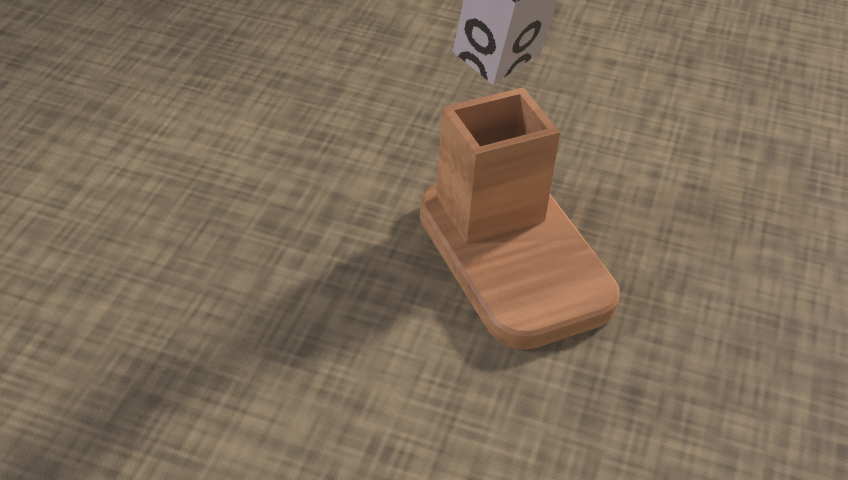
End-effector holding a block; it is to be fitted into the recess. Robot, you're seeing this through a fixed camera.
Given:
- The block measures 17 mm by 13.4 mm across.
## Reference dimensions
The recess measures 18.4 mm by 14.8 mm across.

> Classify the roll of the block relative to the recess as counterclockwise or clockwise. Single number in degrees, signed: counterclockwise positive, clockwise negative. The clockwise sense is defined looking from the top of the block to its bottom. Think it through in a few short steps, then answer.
Across its bottom, its midline runs from (479, 40) to (513, 68)
Matched to the recess, that would run from (486, 37) to (506, 71)
So it's rolled about 22° counterclockwise
So: 22
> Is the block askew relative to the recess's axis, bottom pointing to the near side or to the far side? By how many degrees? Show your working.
If it were straight, the block would be seen about 55° from end-on
It's seen about 45° from end-on
Its top leans 55 - 45 = 10° to the near side, so its bottom points to the far side
So: 10° to the far side
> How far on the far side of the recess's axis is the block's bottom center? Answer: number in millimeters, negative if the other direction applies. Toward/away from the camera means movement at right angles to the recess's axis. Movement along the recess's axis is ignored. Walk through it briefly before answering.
Bottom at (496, 54), recess at (500, 119)
Gap along the axis ≈ 15.7 mm
Pushed straight in, it lands at (490, 106)
Its miss has a component of 11.4 px to the far side
Scale that way ≈ 2.52 px/mm
Offset = 11.4 / 2.52 = 4.5 mm
So: 4.5
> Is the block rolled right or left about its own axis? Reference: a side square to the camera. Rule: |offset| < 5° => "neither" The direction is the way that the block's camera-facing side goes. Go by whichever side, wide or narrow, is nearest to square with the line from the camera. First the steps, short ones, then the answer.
Across its bottom, its midline runs from (479, 40) to (513, 68)
Square to the camera, that would run from (473, 48) to (519, 60)
So it's rolled about 32° left
So: Left
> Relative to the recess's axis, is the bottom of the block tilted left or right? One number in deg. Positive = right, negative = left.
-6
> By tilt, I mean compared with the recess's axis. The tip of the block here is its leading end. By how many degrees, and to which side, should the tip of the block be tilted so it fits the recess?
6° to the right
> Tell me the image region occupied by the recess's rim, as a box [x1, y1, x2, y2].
[453, 94, 548, 146]
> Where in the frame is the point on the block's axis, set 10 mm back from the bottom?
(504, 24)
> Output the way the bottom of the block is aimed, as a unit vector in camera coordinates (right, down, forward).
[-0.13, 0.55, 0.82]
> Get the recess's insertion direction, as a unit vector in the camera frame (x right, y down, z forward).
[-0.04, 0.71, 0.71]
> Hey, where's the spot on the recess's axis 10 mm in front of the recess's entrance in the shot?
(504, 86)
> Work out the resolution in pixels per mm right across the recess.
4.1
